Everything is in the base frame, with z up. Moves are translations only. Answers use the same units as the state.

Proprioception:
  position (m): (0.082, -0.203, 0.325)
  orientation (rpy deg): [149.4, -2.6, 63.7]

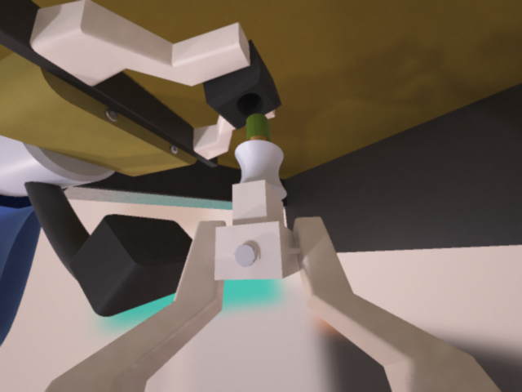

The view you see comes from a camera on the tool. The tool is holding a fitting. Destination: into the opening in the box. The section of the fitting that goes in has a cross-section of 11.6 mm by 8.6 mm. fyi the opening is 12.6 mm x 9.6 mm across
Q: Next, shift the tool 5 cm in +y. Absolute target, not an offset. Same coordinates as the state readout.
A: (0.082, -0.153, 0.325)
